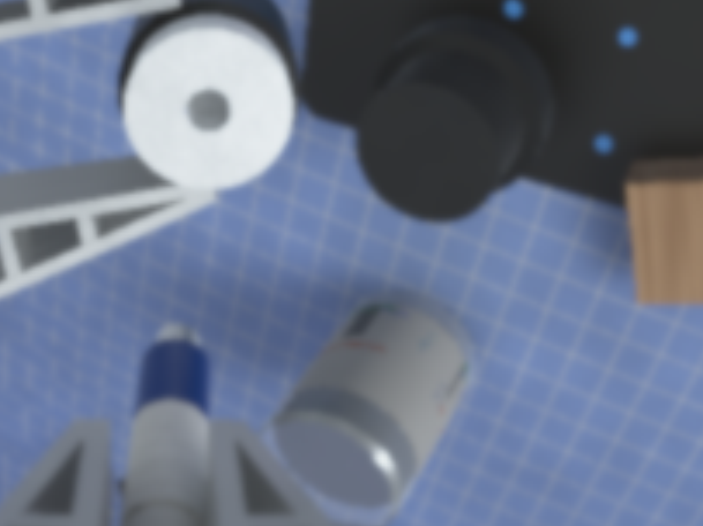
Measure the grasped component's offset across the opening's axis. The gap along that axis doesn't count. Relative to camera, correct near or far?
Near
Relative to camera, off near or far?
Far
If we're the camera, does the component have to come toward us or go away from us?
toward us
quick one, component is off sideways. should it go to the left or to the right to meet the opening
to the right
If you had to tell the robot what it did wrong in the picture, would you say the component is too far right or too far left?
I'd say it's too far left.
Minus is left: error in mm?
-2 mm
